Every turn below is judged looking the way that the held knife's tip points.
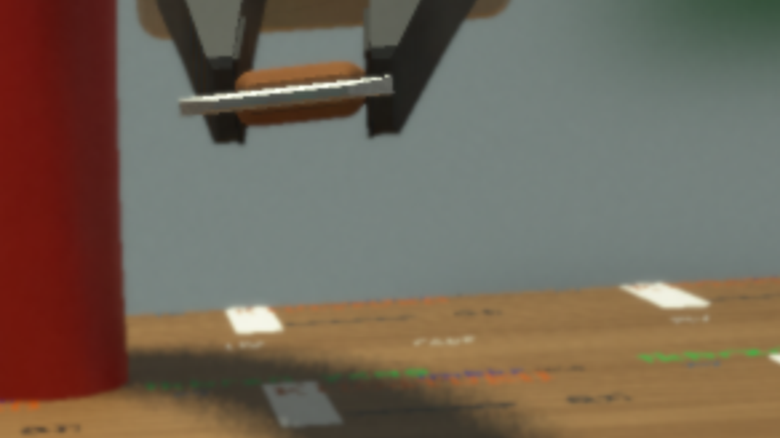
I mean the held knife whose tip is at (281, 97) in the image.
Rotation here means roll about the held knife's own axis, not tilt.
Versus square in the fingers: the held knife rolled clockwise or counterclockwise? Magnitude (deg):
3° clockwise
